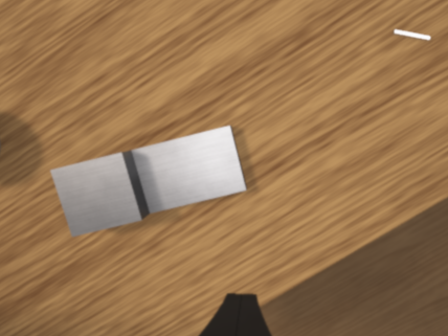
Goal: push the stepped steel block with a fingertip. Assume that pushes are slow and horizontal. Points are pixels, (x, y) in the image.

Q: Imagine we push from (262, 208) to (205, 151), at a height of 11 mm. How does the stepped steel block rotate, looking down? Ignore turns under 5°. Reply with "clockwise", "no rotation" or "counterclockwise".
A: counterclockwise
